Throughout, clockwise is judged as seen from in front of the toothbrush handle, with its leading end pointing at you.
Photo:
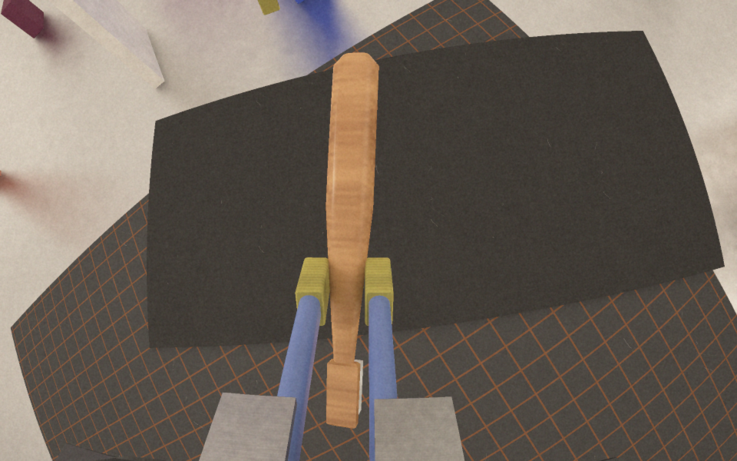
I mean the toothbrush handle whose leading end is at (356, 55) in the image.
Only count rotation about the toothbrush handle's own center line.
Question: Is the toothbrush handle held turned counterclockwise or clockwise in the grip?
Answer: clockwise
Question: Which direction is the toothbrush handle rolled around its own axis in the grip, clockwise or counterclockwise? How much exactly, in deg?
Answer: clockwise, 12°
